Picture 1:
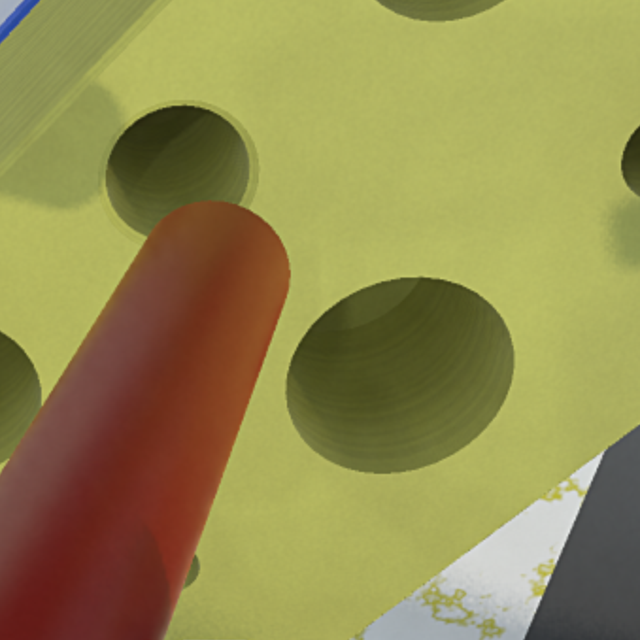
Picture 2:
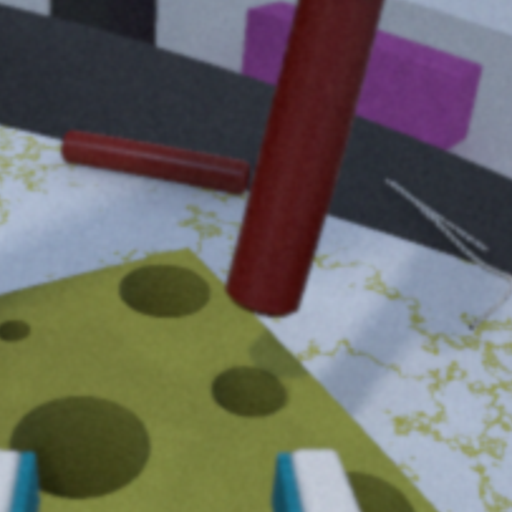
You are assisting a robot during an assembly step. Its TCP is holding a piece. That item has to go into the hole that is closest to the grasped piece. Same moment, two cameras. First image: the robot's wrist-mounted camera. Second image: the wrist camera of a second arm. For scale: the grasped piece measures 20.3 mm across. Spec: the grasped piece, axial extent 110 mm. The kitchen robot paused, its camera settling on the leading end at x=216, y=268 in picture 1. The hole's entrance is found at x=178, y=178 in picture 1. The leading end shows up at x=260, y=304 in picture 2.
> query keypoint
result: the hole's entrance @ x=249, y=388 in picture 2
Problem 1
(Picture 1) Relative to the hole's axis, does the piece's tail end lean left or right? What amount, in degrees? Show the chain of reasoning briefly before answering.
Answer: Leading end at x=216, y=268
50 mm back along its center line: x=136, y=433
If it were straight, that would be at x=278, y=472
The difference has a component of 124.2 px left
At about 9.45 px/mm, that's 124.2 / 9.45 = 13.1 mm
Its tail end leans asin(13.1 / 50) = 15° that way, so its leading end points right
Answer: left, 15°

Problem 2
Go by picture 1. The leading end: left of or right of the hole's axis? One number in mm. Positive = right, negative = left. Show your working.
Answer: Leading end at x=216, y=268, hole at x=178, y=178
Gap along the axis ≈ 30.5 mm
Pushed straight in, it lands at x=189, y=180
Its miss has a component of 10.2 px right
Scale that way ≈ 6.71 px/mm
Offset = 10.2 / 6.71 = 1.5 mm
Answer: +1.5

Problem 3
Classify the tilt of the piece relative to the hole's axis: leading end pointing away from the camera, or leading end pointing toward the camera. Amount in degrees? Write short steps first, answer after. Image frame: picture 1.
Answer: Leading end at x=216, y=268
50 mm back along its center line: x=136, y=433
If it were straight, that would be at x=278, y=472
The difference has a component of 64.5 px toward the camera
At about 7.79 px/mm, that's 64.5 / 7.79 = 8.3 mm
Its tail end leans asin(8.3 / 50) = 10° that way, so its leading end points away from the camera
Answer: away, 10°

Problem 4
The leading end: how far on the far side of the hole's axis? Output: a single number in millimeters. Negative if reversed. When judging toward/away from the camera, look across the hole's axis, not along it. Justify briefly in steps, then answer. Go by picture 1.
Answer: Picture 1: leading end at x=216, y=268, hole at x=178, y=178
Picture 2: leading end at x=260, y=304, hole at x=249, y=388
Let g be the gap along the axis, d the offset away from picture 1's camera, and s the offset to the right in picture 1
s ≈ 1.5 mm
In picture 1 it looks 13.0 mm out along the axis: 0.4 g + 0.92 d - 0.01 s = 13.0
In picture 2 it looks 21.7 mm out along the axis: 0.75 g - 0.12 d - 0.65 s = 21.7
Solving: g = 30.4 mm, d = 0.9 mm
Answer: +0.9
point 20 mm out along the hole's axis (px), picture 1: x=194, y=233
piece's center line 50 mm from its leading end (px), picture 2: x=311, y=117
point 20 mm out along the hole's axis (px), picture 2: x=258, y=333
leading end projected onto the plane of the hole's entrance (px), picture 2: x=246, y=391
